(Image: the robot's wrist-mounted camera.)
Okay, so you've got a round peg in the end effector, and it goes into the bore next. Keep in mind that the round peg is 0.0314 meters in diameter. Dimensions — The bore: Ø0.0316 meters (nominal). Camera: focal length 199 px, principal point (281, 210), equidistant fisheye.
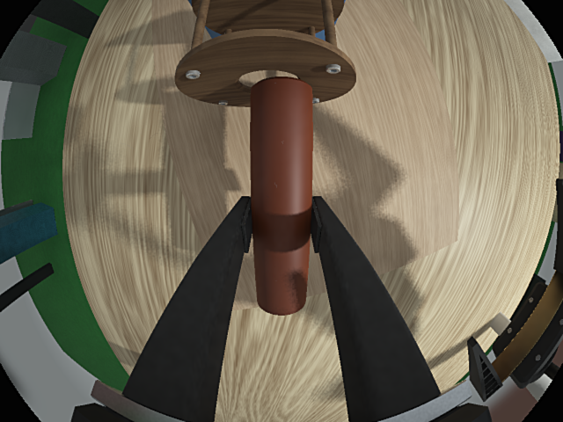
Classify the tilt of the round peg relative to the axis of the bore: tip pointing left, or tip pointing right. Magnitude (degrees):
0 degrees
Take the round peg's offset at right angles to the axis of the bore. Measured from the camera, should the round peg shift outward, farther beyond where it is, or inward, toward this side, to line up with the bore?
Outward
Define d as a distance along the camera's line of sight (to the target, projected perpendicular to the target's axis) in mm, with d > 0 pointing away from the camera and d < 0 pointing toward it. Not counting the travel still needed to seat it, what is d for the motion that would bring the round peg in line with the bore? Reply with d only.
2.4
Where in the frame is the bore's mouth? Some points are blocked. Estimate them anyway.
(268, 84)
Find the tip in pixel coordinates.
(281, 86)
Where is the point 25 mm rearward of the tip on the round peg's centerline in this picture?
(281, 132)
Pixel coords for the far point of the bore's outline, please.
(269, 93)
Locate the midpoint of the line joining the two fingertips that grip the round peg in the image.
(281, 207)
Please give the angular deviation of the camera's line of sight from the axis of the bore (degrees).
68
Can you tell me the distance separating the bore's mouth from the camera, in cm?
11.2 cm
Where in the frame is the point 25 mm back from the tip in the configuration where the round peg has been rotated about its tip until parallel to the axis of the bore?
(281, 132)
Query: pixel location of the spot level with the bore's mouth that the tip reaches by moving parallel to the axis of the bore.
(281, 82)
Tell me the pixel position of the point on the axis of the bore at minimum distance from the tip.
(268, 88)
